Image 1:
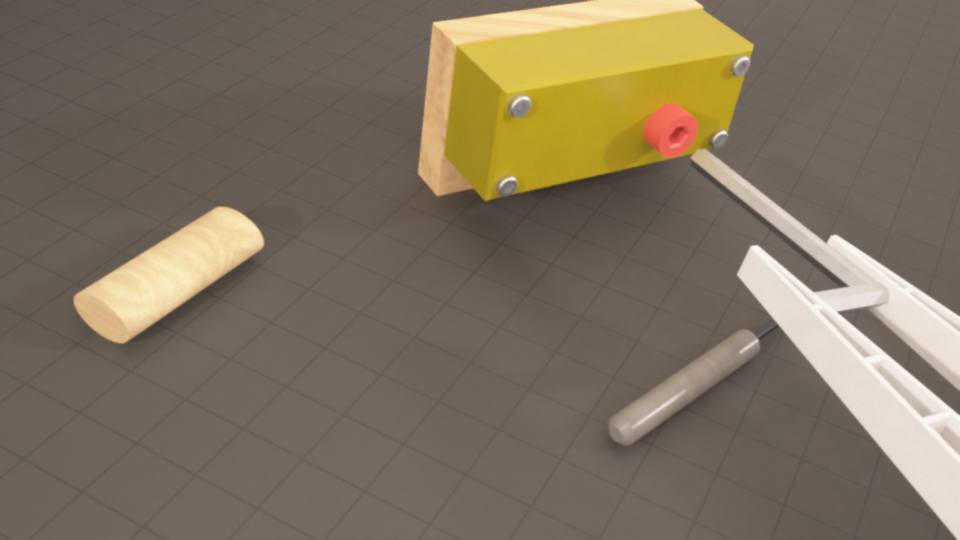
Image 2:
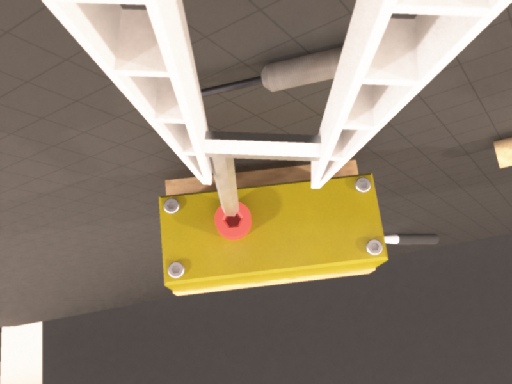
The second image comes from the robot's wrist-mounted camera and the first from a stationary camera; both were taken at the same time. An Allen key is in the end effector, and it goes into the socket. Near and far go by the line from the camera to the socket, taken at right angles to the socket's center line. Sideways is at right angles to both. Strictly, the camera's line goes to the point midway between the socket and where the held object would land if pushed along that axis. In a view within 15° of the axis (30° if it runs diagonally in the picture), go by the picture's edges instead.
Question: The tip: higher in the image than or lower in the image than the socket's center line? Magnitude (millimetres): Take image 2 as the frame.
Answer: higher, 1.4 mm
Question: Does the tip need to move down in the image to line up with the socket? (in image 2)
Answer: yes
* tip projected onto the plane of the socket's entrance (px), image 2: (231, 215)
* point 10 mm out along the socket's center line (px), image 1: (698, 153)
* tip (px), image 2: (230, 209)
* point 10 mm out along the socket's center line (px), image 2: (231, 212)
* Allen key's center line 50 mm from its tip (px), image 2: (223, 171)
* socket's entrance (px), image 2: (232, 218)
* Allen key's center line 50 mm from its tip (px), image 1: (811, 248)
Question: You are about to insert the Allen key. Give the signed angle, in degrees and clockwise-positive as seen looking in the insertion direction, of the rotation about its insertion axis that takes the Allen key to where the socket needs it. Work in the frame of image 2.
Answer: -9°
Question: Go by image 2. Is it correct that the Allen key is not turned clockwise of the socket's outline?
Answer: No
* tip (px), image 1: (697, 156)
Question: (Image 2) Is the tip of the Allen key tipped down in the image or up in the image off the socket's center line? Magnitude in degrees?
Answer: up, 1°
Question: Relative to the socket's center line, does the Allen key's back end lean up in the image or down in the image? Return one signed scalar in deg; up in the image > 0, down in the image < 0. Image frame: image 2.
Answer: -1
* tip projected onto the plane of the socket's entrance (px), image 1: (678, 140)
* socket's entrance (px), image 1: (678, 136)
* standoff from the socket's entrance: 9.7 mm
